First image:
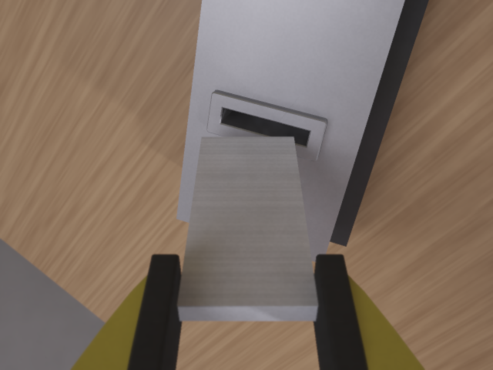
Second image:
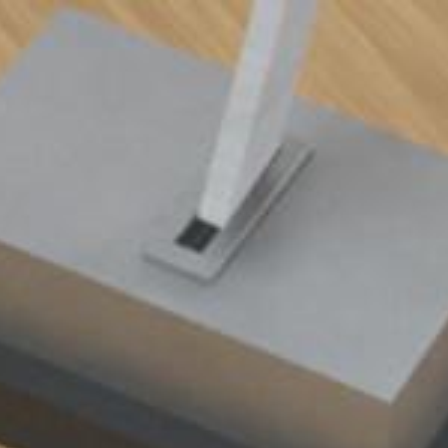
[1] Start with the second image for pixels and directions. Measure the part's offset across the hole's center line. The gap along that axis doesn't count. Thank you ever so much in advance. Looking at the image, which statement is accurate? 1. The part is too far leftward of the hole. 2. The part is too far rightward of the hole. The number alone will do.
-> 2

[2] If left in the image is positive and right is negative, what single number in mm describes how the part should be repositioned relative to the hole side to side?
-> +2 mm

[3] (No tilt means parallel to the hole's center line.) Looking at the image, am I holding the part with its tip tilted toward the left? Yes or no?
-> Yes

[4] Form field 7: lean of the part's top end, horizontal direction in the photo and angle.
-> Right, 15°

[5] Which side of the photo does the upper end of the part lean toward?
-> The right.

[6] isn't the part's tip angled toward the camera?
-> yes

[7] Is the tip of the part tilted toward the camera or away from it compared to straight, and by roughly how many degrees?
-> Toward the camera, 11°

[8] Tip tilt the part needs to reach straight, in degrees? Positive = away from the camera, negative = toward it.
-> +11°

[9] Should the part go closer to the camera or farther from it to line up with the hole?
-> Farther

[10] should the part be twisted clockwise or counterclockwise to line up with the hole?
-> clockwise
